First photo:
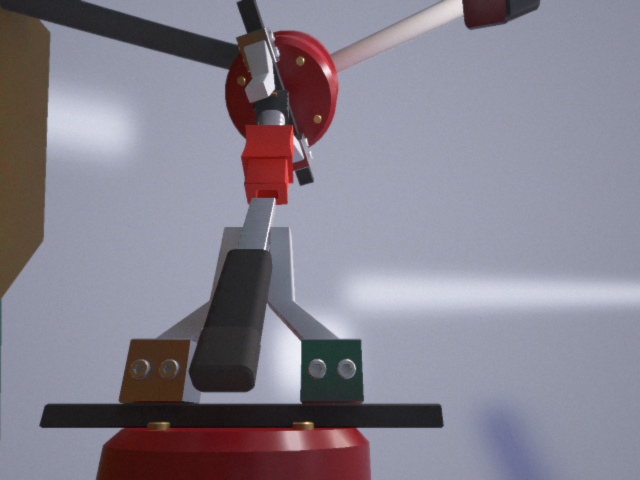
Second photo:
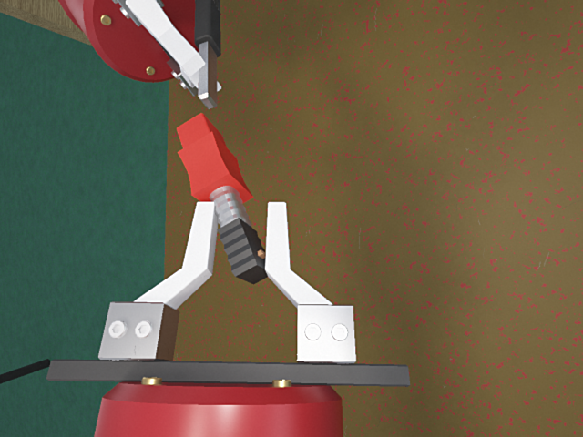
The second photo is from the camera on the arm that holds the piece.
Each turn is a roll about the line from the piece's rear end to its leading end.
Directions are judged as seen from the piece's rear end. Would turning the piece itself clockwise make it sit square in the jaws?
Yes
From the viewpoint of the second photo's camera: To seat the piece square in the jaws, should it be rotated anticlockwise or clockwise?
Clockwise
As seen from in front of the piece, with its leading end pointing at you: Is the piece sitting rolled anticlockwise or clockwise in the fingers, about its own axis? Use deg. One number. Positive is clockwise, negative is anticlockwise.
+19
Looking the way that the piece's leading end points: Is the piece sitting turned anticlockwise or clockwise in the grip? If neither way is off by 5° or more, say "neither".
Anticlockwise
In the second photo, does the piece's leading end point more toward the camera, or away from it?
Away
